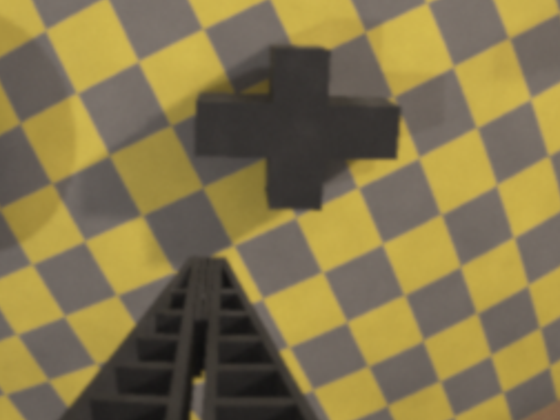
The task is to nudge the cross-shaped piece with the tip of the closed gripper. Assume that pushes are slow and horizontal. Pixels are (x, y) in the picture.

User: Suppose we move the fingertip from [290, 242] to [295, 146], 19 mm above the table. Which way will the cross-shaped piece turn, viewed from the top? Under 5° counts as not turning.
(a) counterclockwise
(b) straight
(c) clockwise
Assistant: b
